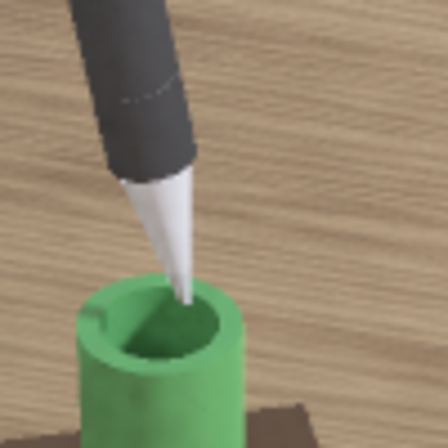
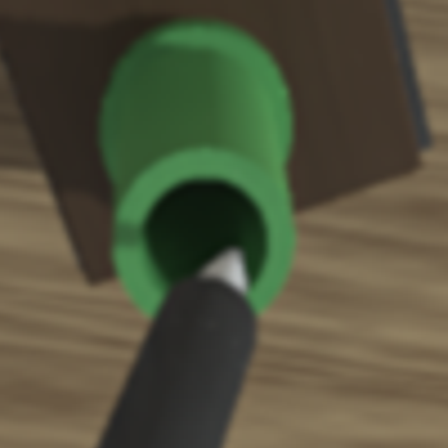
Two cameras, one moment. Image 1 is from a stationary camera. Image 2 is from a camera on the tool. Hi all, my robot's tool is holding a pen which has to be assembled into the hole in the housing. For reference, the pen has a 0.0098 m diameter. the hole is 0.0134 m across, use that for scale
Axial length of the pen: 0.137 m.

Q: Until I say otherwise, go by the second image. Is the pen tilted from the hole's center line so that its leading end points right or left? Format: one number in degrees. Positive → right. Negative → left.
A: 10
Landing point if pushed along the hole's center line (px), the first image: (186, 325)
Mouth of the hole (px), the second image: (204, 244)
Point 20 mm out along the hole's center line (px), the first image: (156, 173)
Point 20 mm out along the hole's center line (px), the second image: (209, 319)
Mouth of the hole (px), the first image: (159, 323)
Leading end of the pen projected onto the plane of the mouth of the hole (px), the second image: (233, 244)
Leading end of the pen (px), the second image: (234, 254)
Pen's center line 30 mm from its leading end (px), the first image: (132, 71)
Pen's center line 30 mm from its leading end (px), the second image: (188, 374)
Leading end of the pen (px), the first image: (185, 303)
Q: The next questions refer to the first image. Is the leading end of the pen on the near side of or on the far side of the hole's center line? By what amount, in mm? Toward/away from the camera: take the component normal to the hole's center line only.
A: Near side, 0.4 mm
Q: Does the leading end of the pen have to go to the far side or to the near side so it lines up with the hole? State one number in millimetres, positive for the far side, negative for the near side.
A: 0.4
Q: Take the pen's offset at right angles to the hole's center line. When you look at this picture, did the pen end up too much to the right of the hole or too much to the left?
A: right
